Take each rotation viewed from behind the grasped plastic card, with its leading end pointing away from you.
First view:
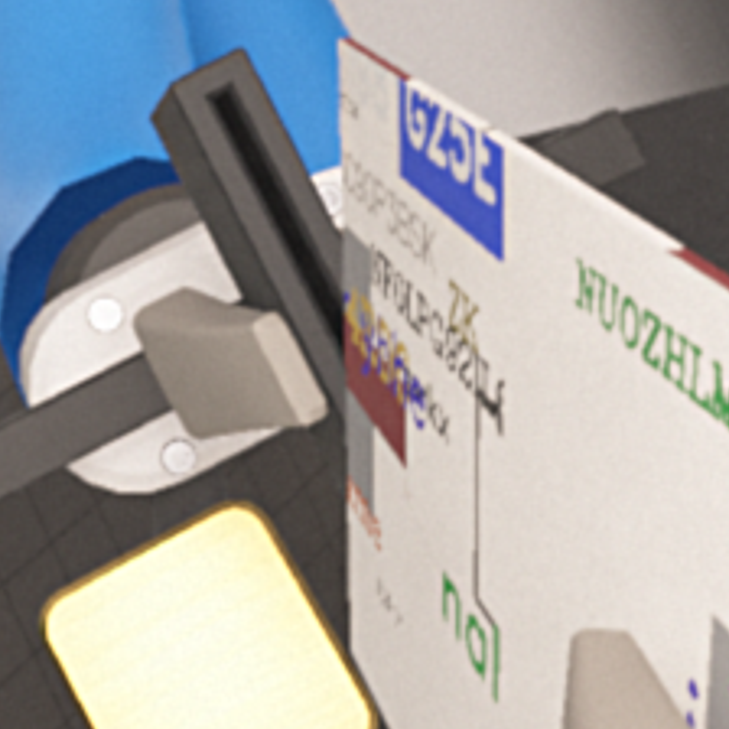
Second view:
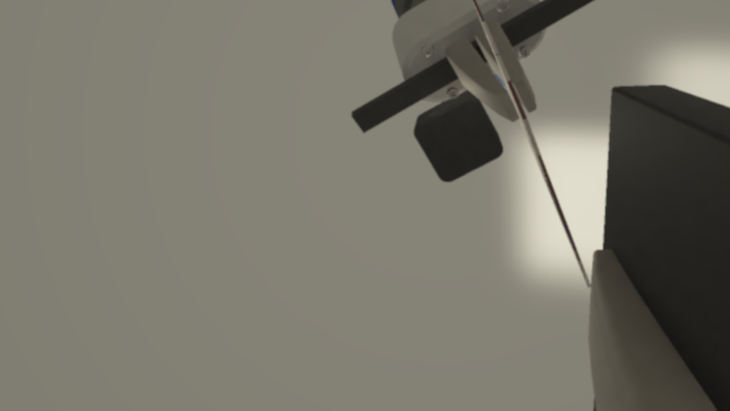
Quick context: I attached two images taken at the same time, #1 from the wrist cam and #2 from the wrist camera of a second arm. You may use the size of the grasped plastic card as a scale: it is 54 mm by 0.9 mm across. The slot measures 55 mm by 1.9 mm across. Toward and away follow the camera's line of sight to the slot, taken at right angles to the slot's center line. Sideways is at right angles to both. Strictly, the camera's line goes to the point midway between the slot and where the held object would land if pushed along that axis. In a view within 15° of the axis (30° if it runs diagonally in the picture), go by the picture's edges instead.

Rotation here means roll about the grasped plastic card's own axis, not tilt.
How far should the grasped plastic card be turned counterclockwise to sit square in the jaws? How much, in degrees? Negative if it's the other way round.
-4.6
